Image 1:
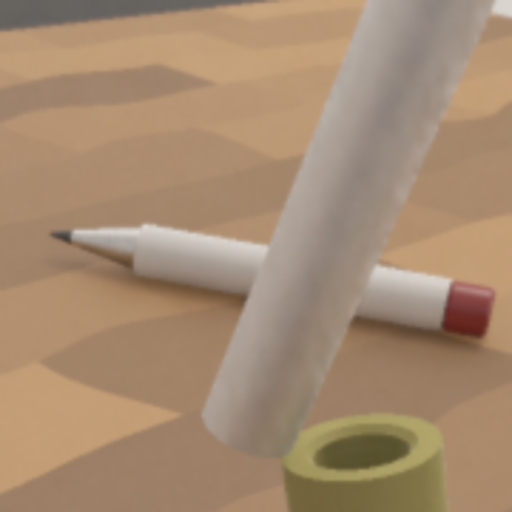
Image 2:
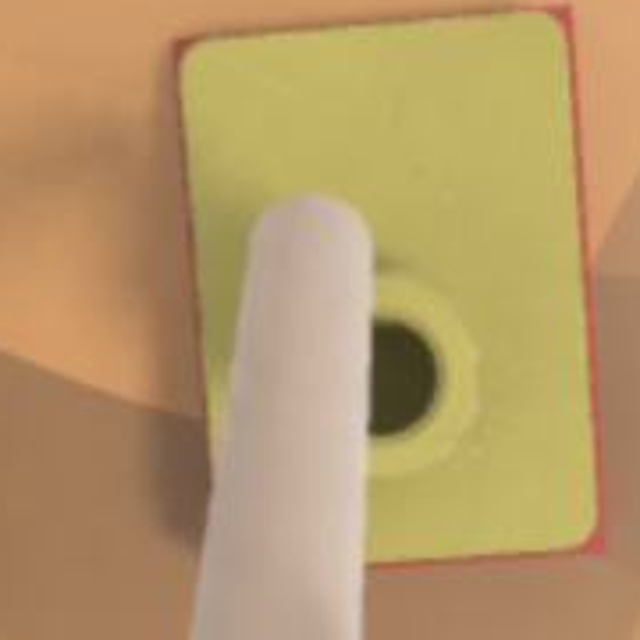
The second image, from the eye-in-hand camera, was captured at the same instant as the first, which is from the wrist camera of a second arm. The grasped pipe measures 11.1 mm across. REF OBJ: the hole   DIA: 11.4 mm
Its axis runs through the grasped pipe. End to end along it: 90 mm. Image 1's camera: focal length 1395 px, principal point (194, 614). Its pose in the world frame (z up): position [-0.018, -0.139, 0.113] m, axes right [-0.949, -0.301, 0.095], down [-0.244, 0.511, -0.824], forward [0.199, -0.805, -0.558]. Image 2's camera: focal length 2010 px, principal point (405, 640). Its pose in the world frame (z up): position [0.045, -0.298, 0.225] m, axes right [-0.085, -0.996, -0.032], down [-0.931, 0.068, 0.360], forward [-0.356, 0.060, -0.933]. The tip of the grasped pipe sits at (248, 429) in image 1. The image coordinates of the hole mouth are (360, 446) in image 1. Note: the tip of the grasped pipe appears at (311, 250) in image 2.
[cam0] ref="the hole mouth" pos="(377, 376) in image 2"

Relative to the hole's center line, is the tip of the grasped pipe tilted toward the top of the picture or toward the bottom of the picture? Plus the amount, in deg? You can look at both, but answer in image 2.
up, 29°
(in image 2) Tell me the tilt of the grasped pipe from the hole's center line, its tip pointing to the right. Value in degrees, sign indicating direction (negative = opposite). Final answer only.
-3
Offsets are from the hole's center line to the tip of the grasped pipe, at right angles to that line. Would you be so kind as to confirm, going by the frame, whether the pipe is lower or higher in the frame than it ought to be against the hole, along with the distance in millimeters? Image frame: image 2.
Higher, 11.3 mm
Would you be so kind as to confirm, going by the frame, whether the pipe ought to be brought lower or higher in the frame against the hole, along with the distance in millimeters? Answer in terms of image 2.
Lower, 11.3 mm
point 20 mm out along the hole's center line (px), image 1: (342, 277)
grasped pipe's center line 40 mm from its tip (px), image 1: (391, 93)
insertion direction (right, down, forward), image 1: [0.16, 0.86, 0.49]
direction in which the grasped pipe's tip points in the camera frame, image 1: [-0.33, 0.74, 0.58]
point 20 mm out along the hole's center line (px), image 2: (361, 370)
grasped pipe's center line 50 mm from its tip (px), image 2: (284, 546)
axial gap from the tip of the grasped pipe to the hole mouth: 4.5 mm
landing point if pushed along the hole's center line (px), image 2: (316, 254)
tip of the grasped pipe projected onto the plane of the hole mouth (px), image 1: (253, 465)
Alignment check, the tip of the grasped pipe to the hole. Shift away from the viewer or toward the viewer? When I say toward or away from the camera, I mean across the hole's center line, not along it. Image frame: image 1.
away
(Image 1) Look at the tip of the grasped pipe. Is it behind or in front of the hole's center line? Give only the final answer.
in front
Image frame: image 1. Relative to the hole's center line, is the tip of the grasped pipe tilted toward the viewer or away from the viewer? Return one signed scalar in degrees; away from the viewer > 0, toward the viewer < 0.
9
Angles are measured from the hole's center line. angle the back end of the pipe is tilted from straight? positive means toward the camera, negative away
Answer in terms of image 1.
+9°
